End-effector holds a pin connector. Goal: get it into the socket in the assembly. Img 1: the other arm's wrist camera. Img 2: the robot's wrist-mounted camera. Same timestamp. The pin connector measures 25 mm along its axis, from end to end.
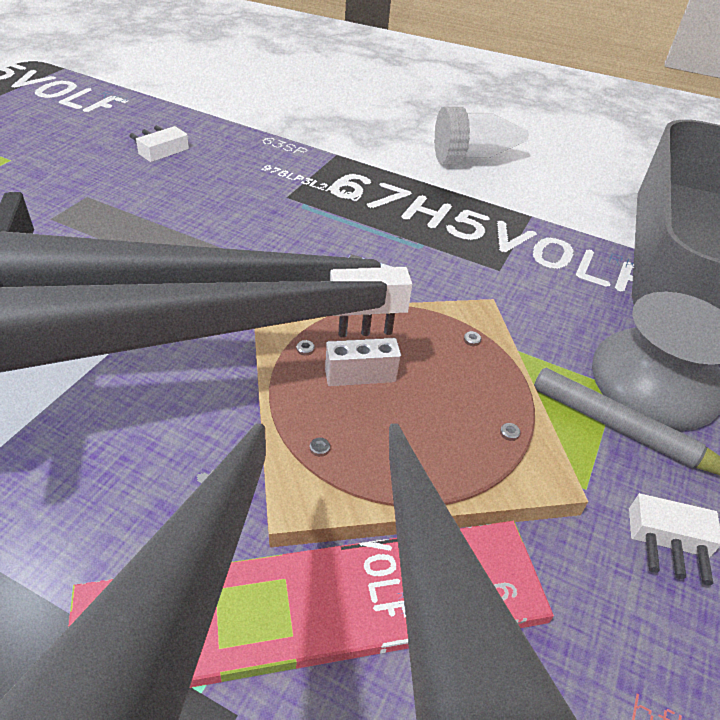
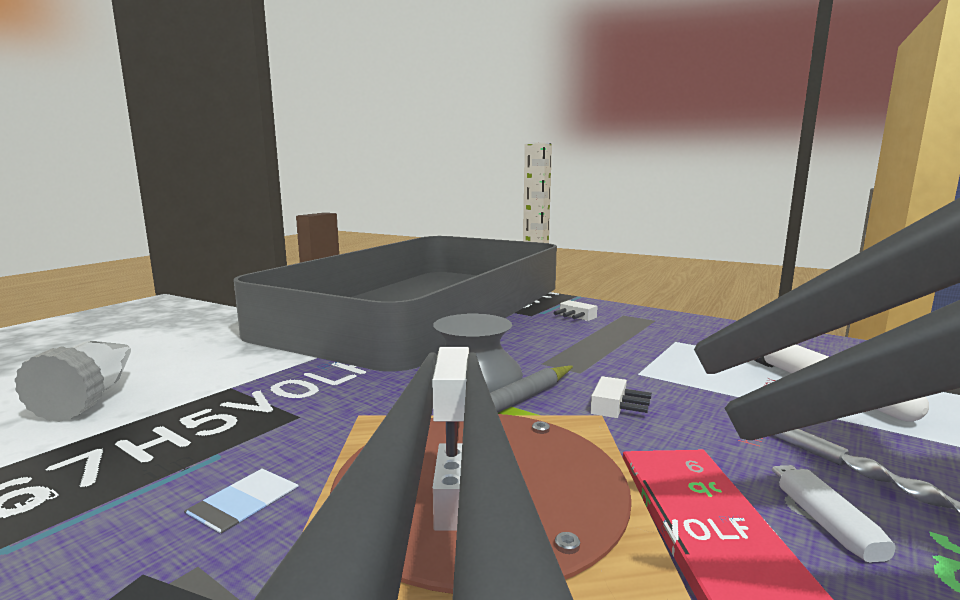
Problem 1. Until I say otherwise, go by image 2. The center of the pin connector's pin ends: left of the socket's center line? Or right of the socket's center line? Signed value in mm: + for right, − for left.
0.5

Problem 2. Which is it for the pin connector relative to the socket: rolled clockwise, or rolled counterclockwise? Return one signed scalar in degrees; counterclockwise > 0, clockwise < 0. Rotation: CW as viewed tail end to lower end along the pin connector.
0
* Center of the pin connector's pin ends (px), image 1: (365, 333)
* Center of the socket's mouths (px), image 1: (363, 348)
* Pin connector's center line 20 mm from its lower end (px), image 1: (370, 287)
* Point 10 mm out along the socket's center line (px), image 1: (365, 328)
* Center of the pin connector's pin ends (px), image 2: (453, 440)
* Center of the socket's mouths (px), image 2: (451, 464)
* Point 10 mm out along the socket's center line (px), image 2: (451, 434)
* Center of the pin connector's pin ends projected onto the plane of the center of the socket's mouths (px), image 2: (453, 464)
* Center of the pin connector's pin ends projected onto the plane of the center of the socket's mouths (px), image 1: (363, 350)
